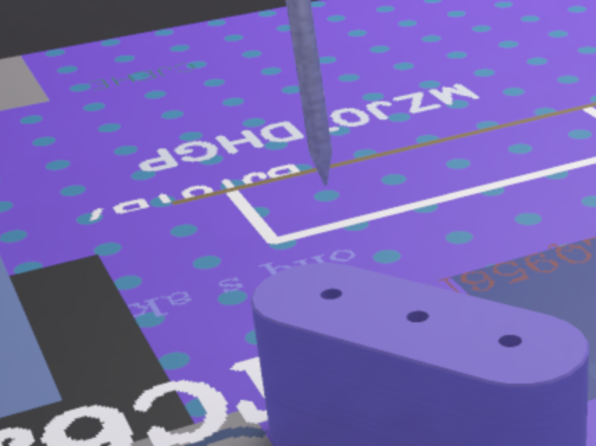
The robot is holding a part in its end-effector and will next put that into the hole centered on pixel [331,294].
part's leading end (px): (325, 184)
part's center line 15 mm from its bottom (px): (310, 81)
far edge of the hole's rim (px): (330, 288)
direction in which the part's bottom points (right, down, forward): [0.10, 0.87, 0.48]
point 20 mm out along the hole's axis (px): (320, 184)
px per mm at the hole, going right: 6.0
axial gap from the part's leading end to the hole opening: 28.2 mm
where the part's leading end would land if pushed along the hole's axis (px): (342, 352)
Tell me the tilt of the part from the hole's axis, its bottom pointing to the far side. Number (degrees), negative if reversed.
-5
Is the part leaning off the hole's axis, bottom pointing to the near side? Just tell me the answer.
yes
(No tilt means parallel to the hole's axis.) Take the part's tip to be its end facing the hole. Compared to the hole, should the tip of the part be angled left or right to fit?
Left.
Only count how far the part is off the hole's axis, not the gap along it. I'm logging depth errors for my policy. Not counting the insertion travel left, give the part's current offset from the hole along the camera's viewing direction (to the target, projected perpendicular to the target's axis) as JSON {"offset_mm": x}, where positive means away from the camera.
{"offset_mm": -18.4}
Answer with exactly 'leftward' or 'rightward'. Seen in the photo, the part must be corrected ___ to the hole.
leftward
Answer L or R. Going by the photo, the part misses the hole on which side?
R
